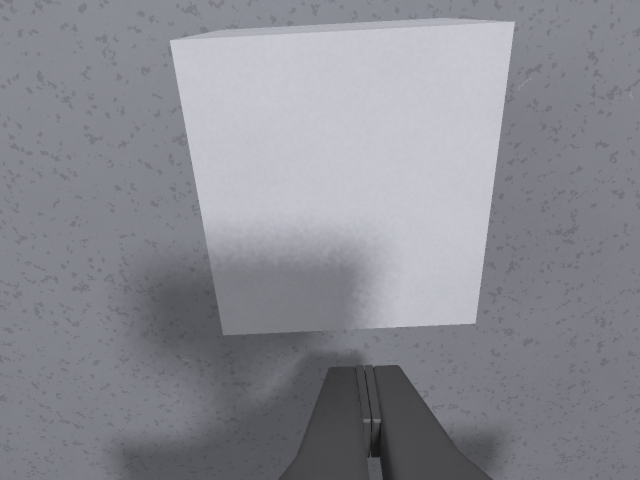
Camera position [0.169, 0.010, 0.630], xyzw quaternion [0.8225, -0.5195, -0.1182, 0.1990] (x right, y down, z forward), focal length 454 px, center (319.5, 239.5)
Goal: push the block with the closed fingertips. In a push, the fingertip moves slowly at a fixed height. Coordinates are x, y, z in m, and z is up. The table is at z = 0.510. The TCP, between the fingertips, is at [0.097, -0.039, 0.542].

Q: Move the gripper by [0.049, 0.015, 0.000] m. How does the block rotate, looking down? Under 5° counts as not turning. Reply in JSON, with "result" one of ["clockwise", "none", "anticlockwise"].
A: {"result": "anticlockwise"}

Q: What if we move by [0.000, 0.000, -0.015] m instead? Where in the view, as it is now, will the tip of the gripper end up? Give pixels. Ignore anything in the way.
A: [359, 343]

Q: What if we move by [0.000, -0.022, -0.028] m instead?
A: [414, 341]
